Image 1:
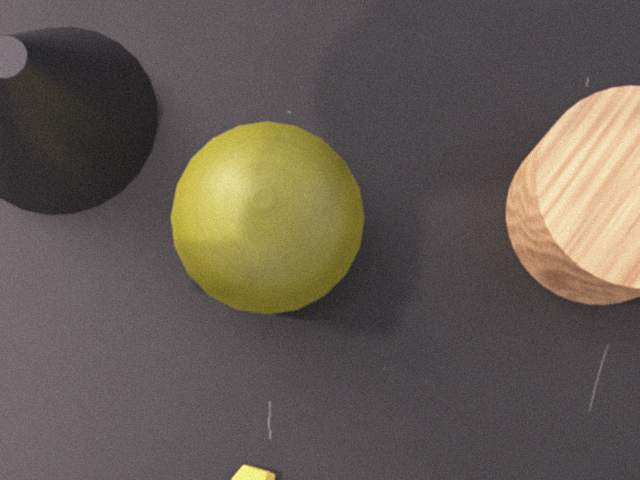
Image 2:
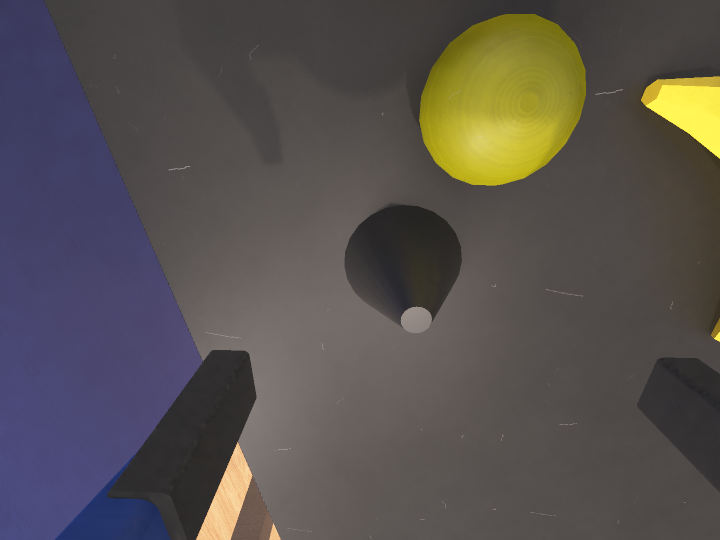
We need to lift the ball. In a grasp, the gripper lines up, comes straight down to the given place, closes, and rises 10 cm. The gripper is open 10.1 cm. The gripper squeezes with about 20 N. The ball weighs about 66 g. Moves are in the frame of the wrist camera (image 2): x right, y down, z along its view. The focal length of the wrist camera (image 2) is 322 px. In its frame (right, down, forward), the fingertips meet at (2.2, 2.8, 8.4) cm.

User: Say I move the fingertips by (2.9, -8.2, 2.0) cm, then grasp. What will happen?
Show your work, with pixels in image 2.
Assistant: Open fingertips: (362, 105) and (679, 104)
Their height above the table: 5.7 cm
Way in: clear.
The fingers overlap it by 0.3 cm from their tips.
They meet a corner or a slope.
That's too steep for friction to hold.
Answer: It slips out of the fingers as they lift.

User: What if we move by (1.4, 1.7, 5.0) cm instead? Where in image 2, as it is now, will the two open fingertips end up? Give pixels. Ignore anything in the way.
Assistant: (326, 377) and (571, 382)

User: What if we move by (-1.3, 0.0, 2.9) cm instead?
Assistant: (243, 348) and (532, 353)

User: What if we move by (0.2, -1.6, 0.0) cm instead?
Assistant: (260, 316) and (651, 321)

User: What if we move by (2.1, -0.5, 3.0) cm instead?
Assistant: (339, 333) and (627, 338)

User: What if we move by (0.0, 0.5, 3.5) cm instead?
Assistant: (284, 359) and (559, 363)

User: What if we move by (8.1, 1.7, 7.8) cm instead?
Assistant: (465, 358) and (670, 362)
